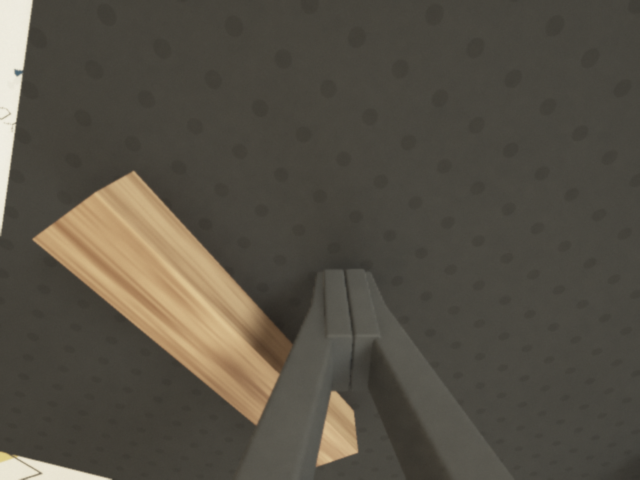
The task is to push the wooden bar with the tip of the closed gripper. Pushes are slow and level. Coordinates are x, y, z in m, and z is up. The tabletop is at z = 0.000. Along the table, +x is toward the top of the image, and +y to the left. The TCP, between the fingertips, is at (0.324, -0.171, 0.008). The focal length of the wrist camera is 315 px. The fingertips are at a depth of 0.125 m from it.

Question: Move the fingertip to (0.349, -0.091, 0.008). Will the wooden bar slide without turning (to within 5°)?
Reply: No.
